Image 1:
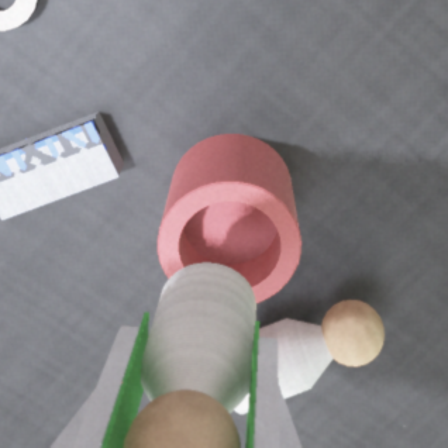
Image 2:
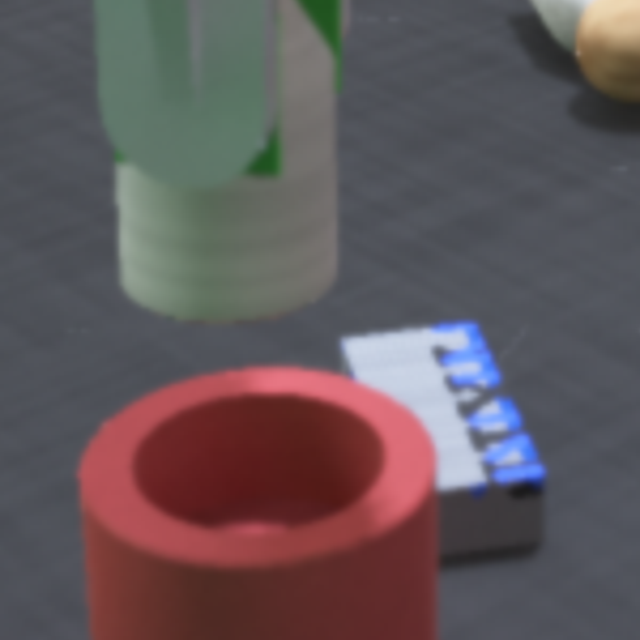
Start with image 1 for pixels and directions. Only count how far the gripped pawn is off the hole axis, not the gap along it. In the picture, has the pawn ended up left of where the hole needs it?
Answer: Yes
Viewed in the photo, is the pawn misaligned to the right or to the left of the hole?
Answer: Left
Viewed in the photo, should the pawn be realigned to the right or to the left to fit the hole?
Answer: Right
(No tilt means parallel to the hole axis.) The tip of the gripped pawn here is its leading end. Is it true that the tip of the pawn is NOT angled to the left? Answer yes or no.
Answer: yes
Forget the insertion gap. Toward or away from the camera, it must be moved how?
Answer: Toward the camera
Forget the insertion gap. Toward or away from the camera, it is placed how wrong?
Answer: Too far away from the camera
